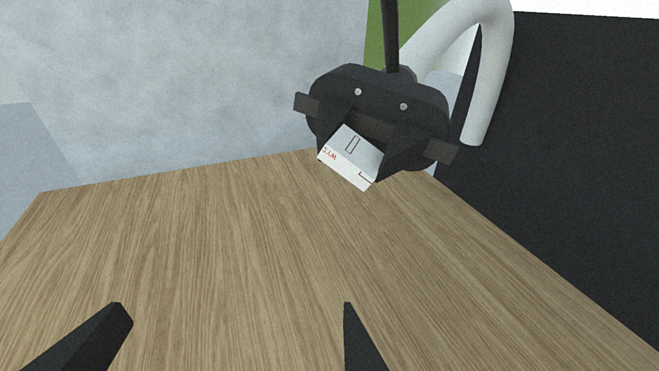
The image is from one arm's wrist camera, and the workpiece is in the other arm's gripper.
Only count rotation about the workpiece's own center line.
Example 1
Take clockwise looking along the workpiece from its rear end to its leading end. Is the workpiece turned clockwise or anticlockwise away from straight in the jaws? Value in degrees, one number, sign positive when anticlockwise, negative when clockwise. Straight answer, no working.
19
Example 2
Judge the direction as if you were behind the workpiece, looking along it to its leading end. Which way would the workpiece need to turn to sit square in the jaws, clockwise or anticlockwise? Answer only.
Clockwise
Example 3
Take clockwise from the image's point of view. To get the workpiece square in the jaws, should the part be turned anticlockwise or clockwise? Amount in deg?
Anticlockwise, 19°
